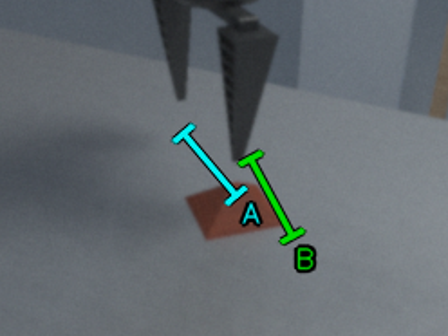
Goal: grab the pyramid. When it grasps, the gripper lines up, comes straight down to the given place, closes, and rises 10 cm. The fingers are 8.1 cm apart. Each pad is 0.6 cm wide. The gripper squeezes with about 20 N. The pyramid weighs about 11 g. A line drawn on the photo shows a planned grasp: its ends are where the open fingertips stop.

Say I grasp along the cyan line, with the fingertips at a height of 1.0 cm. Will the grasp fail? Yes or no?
Yes
